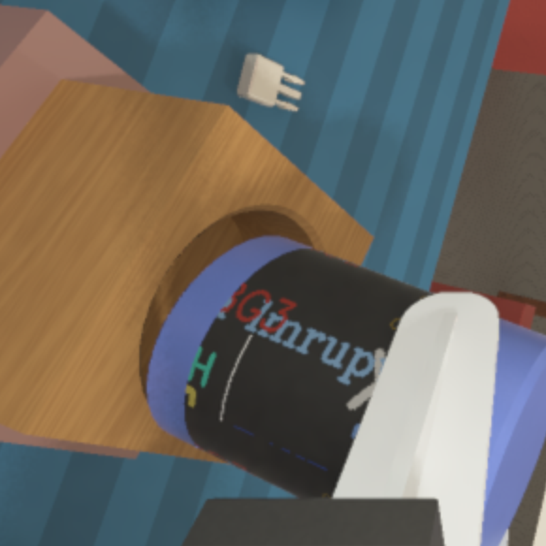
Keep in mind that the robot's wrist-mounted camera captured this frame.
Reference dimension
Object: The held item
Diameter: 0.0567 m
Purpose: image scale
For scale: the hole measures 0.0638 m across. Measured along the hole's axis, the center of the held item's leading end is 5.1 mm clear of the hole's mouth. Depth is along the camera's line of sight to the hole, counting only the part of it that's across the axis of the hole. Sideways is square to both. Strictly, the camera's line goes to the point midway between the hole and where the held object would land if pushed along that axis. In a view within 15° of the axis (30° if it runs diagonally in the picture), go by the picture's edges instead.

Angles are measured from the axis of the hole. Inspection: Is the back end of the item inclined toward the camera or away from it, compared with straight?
The back end is inclined 7° away from the camera.
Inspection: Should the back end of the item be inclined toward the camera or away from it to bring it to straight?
The back end should be inclined 7° toward the camera.
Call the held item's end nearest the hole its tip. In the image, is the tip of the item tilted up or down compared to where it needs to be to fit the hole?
up
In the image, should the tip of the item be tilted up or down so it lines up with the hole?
down
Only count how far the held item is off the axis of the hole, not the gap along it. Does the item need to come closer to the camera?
No.
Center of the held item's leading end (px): (236, 331)
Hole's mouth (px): (250, 318)
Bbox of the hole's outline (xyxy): [146, 211, 324, 430]
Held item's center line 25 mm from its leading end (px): (312, 364)
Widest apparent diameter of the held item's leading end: 211 px
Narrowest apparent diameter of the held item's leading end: 116 px
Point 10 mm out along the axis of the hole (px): (277, 326)
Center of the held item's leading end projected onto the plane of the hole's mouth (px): (221, 327)
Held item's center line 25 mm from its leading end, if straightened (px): (310, 354)
